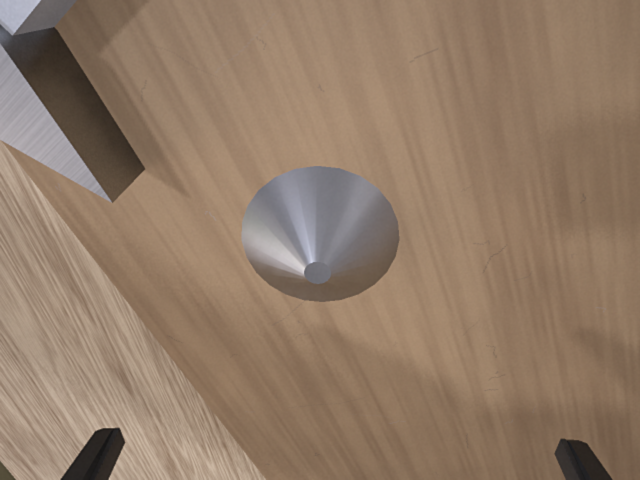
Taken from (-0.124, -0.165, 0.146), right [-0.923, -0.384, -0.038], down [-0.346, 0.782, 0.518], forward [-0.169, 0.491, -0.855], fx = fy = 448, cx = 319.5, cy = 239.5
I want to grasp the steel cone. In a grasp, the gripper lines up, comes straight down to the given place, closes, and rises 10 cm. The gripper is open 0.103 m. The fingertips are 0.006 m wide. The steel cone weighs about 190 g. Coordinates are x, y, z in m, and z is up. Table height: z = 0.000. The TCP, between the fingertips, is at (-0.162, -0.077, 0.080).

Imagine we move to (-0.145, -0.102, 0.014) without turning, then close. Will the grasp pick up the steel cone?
No

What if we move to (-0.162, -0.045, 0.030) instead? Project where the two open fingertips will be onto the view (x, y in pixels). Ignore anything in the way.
(164, 363) and (443, 369)
